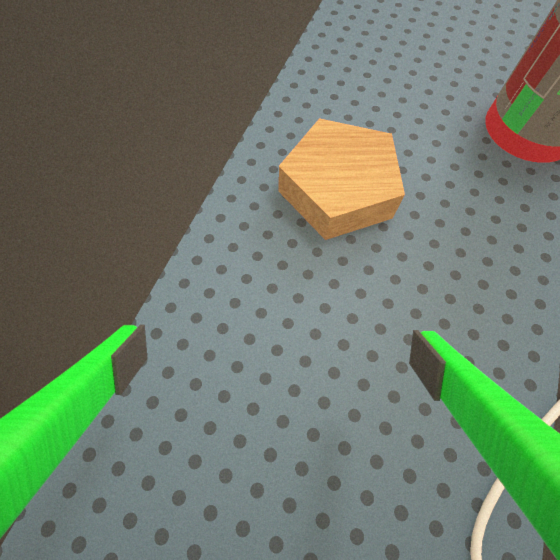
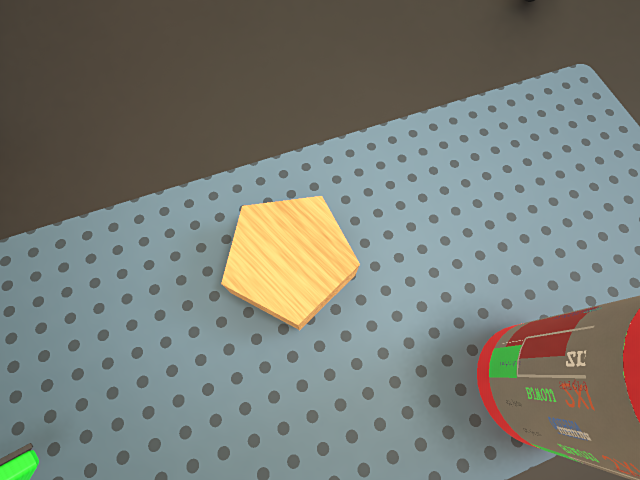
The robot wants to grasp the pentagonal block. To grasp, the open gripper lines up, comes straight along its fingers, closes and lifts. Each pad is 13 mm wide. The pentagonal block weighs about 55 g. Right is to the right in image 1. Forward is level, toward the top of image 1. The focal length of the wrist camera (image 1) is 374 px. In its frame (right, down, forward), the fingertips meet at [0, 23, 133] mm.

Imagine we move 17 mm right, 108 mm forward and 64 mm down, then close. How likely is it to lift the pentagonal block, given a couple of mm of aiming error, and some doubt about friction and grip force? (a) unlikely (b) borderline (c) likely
a

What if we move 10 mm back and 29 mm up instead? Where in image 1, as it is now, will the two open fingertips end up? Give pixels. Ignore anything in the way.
[107, 349] and [450, 355]

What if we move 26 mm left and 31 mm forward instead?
[92, 264] and [333, 269]

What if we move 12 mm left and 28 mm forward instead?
[126, 270] and [369, 274]

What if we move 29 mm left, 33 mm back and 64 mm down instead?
[116, 443] and [314, 447]
